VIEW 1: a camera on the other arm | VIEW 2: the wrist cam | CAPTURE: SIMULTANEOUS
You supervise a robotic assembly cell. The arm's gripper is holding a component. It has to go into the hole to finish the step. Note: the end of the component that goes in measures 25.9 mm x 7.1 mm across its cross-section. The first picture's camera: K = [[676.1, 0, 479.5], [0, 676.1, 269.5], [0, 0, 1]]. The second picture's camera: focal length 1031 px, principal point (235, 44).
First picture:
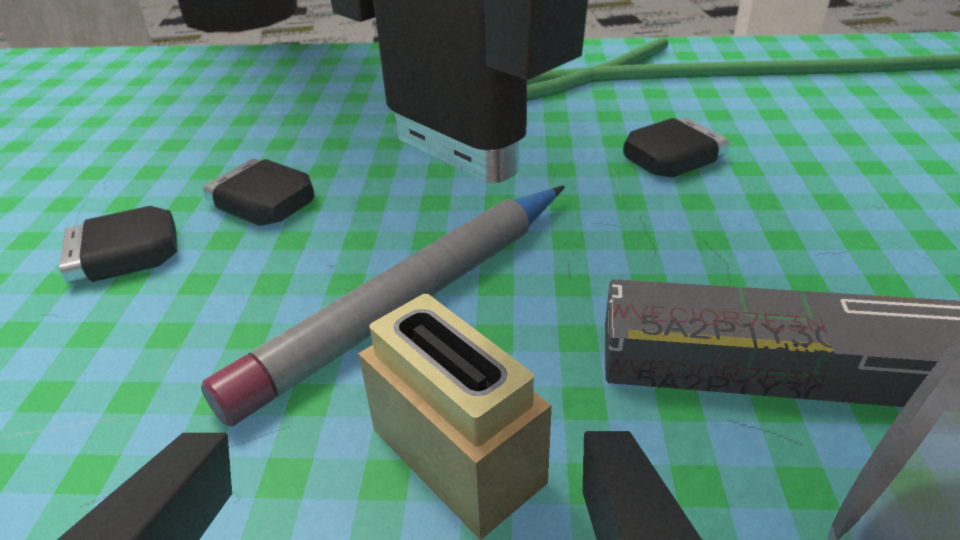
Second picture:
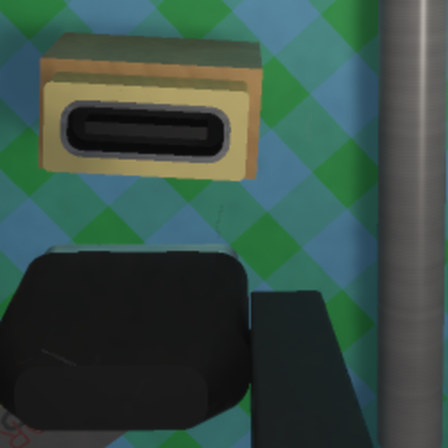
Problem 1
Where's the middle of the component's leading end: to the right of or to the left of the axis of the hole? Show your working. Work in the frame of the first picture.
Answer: Leading end at (455, 153), hole at (447, 349)
Gap along the axis ≈ 40.2 mm
Pushed straight in, it lands at (466, 324)
Its miss has a component of 20.1 px right
Scale that way ≈ 4.85 px/mm
Offset = 20.1 / 4.85 = 4.1 mm
=> right
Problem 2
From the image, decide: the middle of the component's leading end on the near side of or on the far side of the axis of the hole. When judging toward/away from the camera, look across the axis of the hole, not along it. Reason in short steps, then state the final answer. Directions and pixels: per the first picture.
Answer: The first picture: leading end at (455, 153), hole at (447, 349)
The second picture: leading end at (140, 268), hole at (145, 131)
Let g be the gap along the axis, d the offset away from the first picture's camera, and s the offset to the right in the first picture
s ≈ 4.1 mm
In the first picture it looks 33.6 mm out along the axis: 0.71 g + 0.7 d - 0.01 s = 33.6
In the second picture it looks 5.1 mm across the axis (right is positive): 0.93 d - 0.37 s = 5.1
Solving: g = 40.4 mm, d = 7.1 mm
=> far side
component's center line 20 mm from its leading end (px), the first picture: (448, 38)
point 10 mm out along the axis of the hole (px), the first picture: (444, 312)
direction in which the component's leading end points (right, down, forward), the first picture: [0.03, 0.79, 0.62]
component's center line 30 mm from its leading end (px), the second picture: (114, 383)
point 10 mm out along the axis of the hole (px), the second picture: (139, 148)
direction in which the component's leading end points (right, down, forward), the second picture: [0.00, -0.18, 0.98]
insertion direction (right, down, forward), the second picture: [0.00, -0.18, 0.98]
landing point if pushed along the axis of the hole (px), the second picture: (162, 175)
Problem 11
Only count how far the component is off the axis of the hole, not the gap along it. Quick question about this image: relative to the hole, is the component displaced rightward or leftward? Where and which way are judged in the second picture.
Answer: It's displaced rightward.
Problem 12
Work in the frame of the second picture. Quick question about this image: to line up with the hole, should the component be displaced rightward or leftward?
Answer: It should be displaced leftward.
